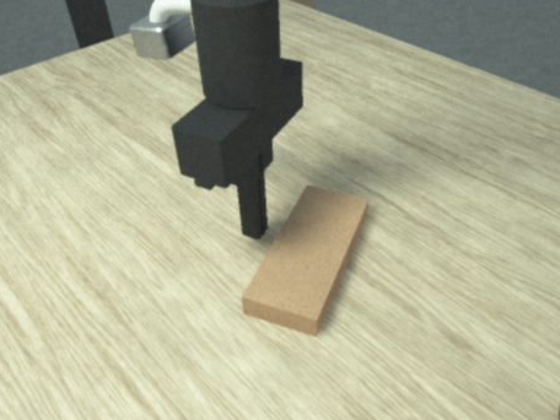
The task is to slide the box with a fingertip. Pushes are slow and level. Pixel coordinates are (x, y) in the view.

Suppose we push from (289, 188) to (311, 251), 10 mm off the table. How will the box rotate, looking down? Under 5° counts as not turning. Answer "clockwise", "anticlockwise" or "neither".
clockwise
